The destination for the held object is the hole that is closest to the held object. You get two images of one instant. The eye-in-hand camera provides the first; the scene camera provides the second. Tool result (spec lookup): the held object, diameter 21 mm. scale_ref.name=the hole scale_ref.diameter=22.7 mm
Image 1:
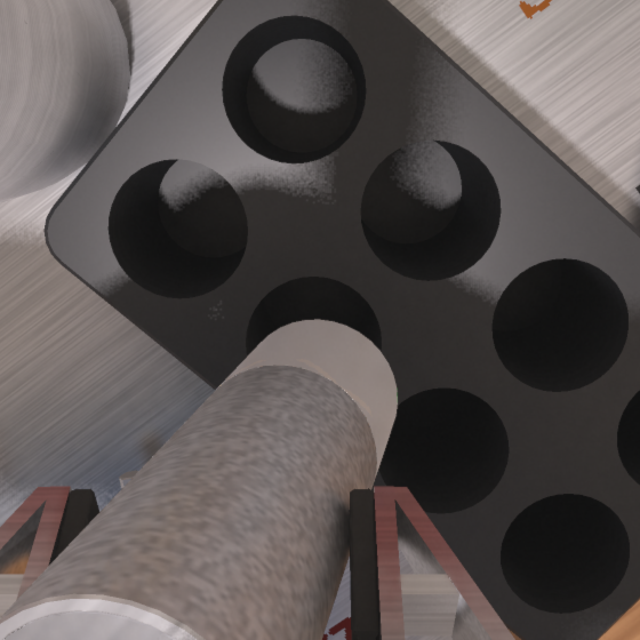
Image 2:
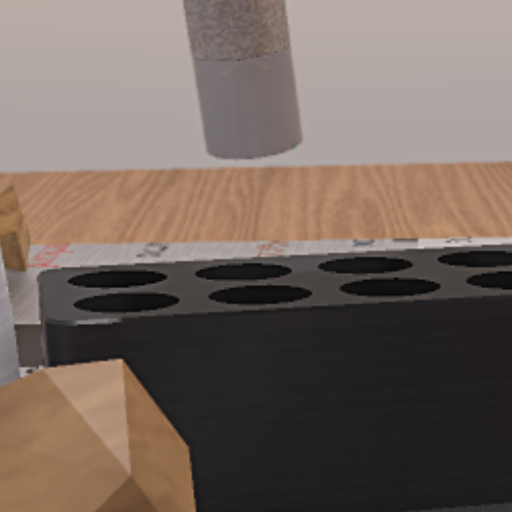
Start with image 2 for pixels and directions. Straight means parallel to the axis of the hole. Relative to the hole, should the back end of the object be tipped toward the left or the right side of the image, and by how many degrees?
Toward the right side, 6 degrees
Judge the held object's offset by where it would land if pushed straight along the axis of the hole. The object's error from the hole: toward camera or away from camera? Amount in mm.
Away from camera, 1 mm.
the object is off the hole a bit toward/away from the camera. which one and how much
away, 1 mm
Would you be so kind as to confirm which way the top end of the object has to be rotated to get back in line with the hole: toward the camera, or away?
Away
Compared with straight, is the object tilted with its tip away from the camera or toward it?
It's tilted with its tip away from the camera.
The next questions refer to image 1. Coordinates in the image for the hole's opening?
(313, 343)
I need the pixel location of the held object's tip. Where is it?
(319, 395)
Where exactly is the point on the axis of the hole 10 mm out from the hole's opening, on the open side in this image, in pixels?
(312, 358)
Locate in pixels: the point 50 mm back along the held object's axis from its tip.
(205, 586)
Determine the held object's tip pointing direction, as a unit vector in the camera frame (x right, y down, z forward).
[0.18, -0.24, 0.95]
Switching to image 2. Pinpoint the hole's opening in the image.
(260, 294)
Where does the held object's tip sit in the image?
(255, 146)
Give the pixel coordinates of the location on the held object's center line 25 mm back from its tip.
(238, 29)
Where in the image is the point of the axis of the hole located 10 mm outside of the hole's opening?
(258, 249)
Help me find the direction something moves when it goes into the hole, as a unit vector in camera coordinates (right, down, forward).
[0.01, 0.96, 0.29]
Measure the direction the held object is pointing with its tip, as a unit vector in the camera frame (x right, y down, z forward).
[0.09, 0.89, 0.44]
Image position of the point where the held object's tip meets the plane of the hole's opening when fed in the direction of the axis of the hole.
(261, 293)
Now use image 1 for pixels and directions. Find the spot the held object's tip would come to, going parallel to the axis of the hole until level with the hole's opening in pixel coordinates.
(321, 339)
